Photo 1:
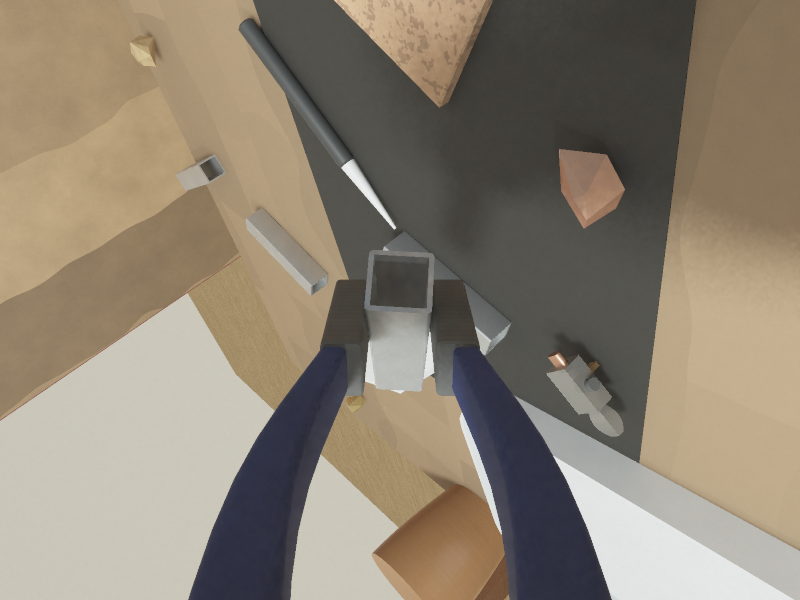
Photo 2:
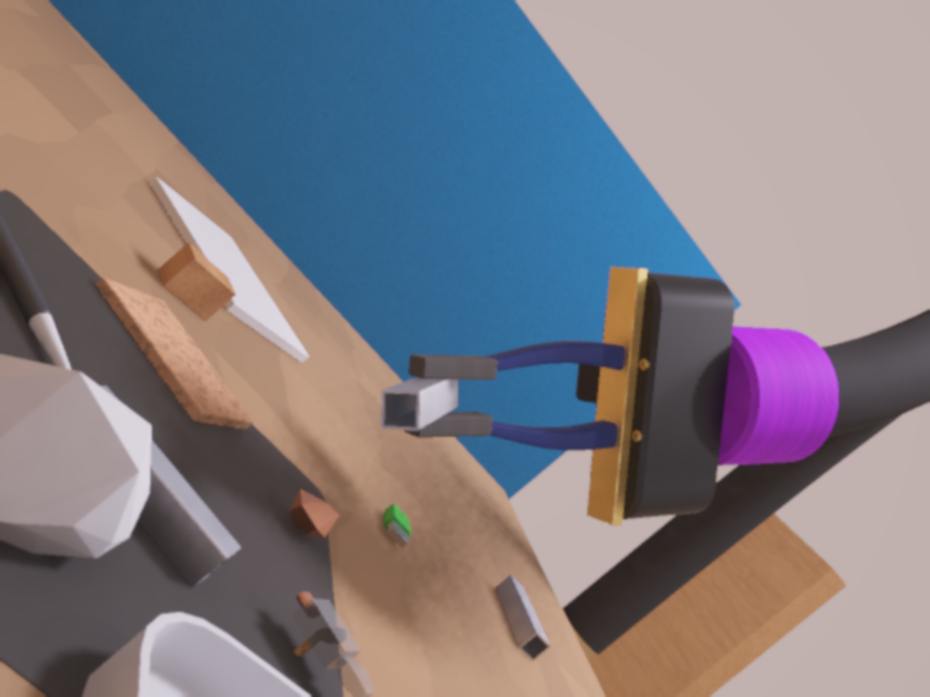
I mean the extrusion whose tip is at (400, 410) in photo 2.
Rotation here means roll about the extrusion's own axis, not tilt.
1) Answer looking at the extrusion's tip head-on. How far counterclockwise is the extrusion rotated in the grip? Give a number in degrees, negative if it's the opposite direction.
4
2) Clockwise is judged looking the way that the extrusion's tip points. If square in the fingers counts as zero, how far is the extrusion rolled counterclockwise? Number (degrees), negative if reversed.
-4
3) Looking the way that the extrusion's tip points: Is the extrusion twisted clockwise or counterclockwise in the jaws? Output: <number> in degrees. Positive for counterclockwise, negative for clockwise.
-4
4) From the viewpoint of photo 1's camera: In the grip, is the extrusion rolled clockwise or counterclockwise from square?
clockwise
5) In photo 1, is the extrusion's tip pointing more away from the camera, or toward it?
away
